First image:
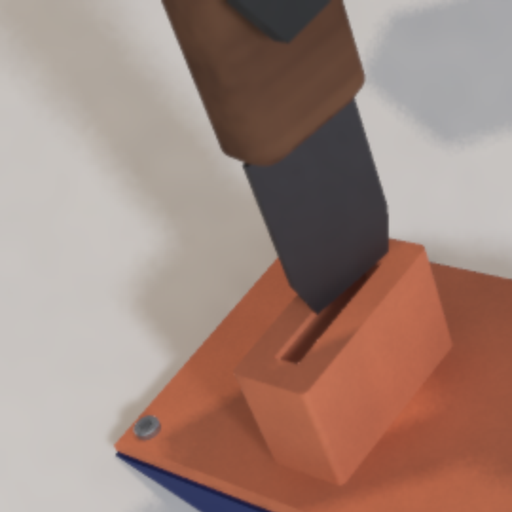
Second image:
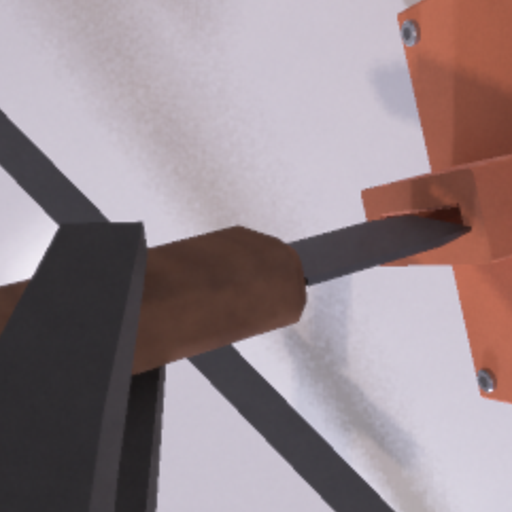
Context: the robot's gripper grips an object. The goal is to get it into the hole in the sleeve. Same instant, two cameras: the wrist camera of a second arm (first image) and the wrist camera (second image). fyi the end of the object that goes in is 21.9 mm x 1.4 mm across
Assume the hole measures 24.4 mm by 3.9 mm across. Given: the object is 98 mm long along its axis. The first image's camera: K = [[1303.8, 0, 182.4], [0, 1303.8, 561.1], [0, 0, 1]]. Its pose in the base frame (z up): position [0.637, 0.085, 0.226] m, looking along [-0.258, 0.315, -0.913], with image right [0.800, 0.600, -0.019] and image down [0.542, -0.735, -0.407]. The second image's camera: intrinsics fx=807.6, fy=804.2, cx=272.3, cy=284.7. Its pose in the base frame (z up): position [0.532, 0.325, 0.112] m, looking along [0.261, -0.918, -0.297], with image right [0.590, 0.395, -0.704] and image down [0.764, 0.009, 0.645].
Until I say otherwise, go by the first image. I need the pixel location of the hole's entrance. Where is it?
(329, 309)

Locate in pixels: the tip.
(351, 282)

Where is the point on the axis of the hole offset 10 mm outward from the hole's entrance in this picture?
(312, 263)

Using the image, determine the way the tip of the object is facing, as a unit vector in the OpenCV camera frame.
[0.36, 0.60, 0.72]

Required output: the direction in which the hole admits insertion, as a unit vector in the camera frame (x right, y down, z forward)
[0.35, 0.60, 0.72]

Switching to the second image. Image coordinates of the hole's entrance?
(419, 223)

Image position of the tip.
(439, 222)

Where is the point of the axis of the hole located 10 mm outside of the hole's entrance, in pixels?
(372, 236)

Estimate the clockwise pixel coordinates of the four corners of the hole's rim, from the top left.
(381, 217), (457, 207), (462, 229), (386, 236)

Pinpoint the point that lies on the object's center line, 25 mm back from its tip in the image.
(315, 257)

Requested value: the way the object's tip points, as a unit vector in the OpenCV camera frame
[0.89, -0.26, 0.38]

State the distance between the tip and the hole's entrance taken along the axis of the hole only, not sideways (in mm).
0.2

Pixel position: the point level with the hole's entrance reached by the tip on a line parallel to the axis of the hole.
(440, 222)

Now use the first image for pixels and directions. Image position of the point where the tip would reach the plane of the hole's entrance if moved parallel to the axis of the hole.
(352, 283)

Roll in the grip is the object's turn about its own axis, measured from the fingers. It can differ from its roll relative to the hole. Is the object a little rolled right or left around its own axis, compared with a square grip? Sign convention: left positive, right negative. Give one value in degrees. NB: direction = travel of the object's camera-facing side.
-23

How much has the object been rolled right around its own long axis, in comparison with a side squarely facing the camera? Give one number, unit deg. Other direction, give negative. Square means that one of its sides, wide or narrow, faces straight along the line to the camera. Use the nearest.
32

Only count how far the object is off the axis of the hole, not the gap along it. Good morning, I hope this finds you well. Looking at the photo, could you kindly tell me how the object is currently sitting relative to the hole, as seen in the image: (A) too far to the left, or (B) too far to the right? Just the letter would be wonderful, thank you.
B

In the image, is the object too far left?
No

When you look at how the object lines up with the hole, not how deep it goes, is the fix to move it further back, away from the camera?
No

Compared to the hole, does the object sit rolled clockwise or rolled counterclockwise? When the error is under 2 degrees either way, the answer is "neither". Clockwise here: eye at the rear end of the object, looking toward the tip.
Clockwise

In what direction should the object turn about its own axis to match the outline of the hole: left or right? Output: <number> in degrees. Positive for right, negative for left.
11

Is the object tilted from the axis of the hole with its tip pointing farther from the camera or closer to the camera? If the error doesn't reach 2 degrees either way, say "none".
none

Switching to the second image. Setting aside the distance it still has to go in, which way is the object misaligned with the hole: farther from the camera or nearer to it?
Nearer

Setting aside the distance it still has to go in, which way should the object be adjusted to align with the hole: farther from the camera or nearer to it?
Farther

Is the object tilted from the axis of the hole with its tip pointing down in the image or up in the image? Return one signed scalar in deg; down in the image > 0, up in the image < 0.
0
